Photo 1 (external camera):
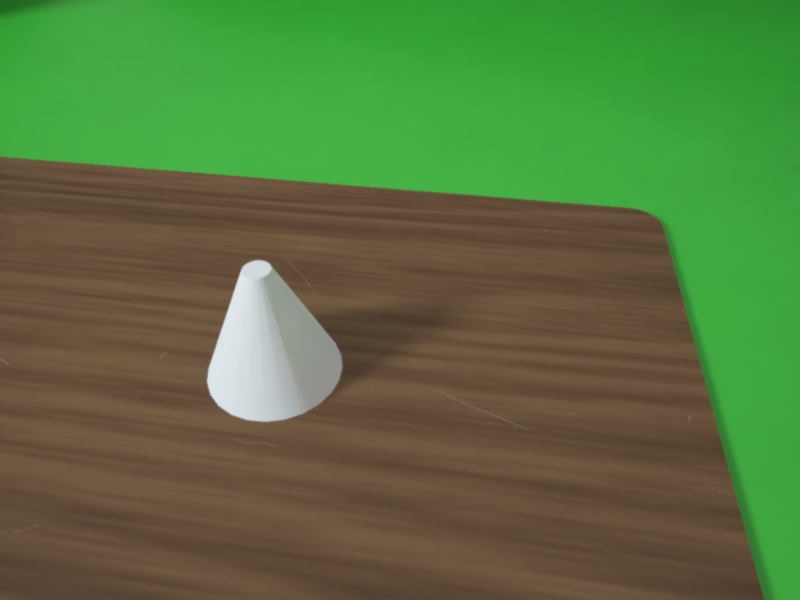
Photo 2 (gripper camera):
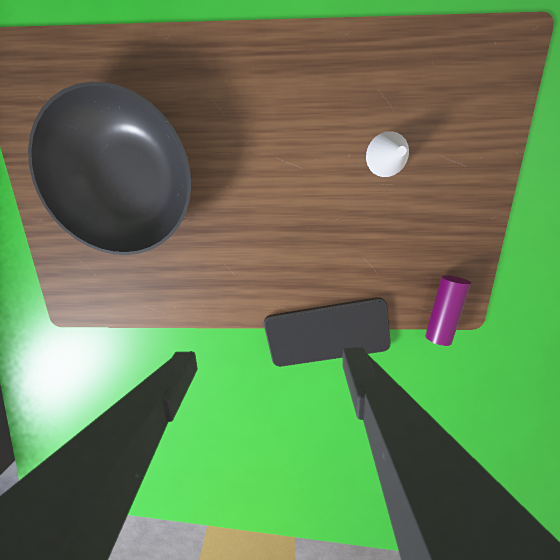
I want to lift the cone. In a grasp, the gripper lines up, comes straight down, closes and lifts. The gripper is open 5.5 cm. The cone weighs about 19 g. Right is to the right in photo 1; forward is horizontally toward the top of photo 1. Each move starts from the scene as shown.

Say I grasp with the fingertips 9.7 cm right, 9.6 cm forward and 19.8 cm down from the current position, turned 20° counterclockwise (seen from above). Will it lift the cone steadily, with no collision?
No.

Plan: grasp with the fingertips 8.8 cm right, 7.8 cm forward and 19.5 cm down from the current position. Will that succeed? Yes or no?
No

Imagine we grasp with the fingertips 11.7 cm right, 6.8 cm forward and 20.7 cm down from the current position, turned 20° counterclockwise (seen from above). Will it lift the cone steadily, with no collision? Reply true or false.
true
